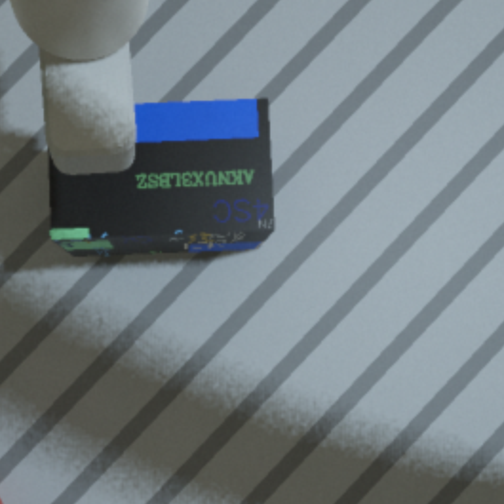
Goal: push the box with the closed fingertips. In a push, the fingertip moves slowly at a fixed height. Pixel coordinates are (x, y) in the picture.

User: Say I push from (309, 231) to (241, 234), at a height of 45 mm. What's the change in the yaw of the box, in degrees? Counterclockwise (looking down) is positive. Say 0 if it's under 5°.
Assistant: -6
